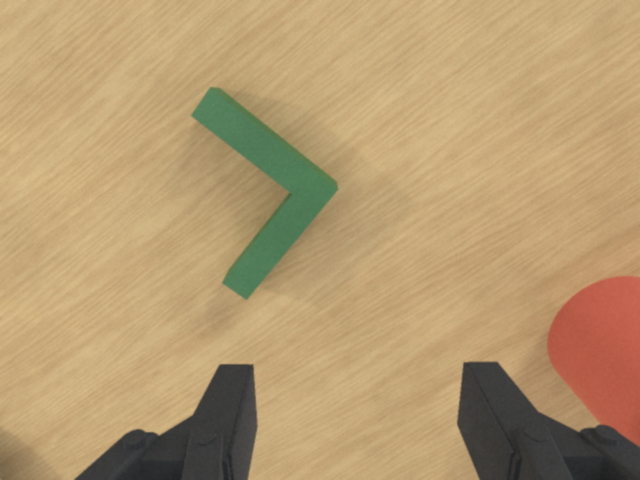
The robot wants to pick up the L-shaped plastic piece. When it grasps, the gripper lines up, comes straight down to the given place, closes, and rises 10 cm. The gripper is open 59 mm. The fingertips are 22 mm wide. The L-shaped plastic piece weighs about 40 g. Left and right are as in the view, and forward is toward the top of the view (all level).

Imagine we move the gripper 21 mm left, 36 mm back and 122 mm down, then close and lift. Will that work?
No

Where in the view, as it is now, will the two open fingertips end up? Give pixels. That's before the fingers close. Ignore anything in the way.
(251, 309) and (354, 308)
